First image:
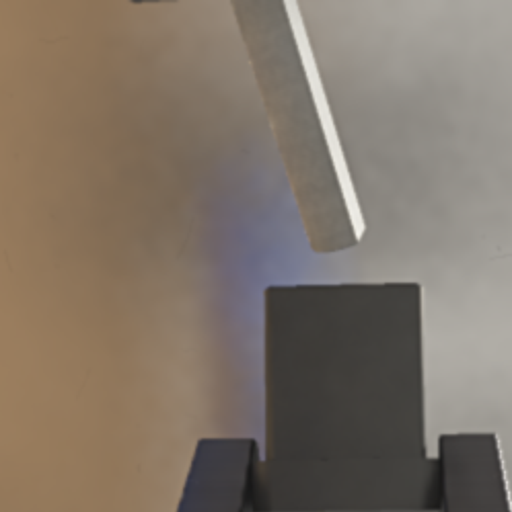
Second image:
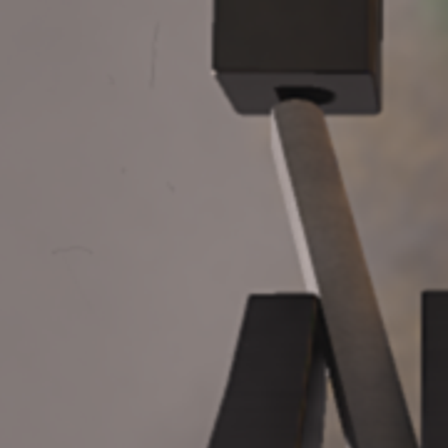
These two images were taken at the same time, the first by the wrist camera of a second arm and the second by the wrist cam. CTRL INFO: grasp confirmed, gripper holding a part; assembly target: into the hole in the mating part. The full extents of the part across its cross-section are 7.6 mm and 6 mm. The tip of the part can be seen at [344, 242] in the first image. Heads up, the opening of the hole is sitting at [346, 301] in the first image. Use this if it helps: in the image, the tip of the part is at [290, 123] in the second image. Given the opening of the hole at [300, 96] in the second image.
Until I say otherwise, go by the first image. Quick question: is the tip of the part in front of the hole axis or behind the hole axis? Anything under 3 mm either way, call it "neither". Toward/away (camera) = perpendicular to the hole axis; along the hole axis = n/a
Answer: in front
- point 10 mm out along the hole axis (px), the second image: [298, 181]
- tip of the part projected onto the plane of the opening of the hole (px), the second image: [291, 77]
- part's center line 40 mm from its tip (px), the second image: [370, 426]
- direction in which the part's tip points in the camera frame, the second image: [-0.24, -0.81, 0.54]
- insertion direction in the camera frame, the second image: [0.01, -1.00, 0.07]
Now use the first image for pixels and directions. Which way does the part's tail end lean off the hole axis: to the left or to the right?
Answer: left
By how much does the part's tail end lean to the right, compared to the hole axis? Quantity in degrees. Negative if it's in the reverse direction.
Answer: -16
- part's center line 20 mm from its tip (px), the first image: [287, 62]
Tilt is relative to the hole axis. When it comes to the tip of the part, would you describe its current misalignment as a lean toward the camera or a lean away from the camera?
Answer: Away
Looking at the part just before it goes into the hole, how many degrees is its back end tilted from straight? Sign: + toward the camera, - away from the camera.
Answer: +29°
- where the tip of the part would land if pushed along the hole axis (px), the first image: [345, 286]
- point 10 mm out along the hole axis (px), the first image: [345, 220]
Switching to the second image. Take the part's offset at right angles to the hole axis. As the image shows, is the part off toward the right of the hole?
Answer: No
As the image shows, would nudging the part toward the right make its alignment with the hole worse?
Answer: No
